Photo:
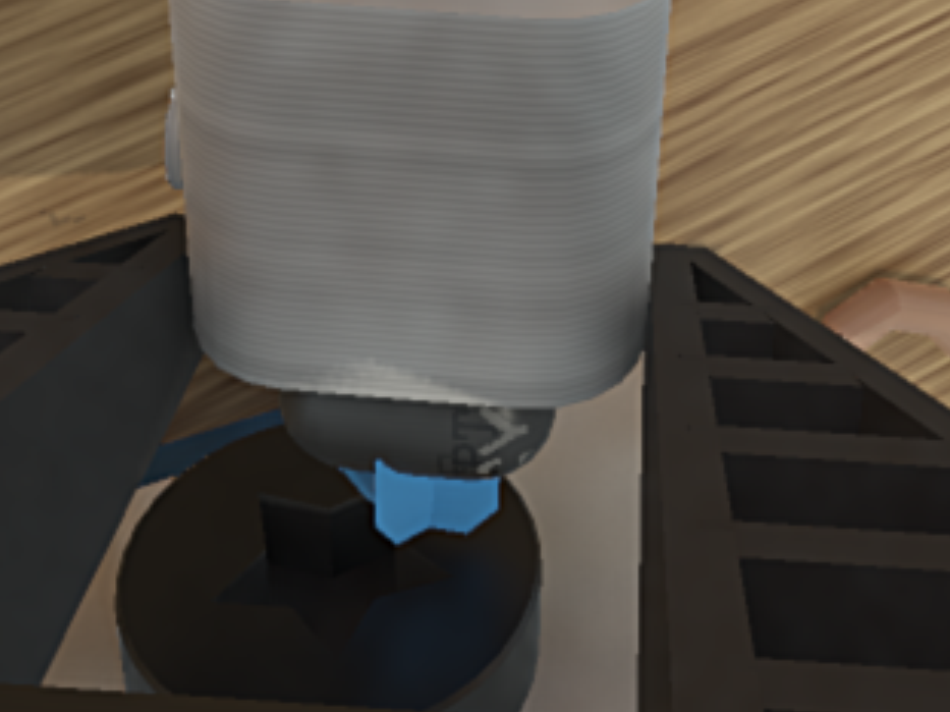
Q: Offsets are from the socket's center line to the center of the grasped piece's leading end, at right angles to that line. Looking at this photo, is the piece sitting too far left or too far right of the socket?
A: It's sitting too far right.
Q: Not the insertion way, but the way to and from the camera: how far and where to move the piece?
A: 1.4 mm closer to the camera
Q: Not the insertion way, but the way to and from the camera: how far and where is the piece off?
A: 1.4 mm too far from the camera
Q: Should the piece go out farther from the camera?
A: No
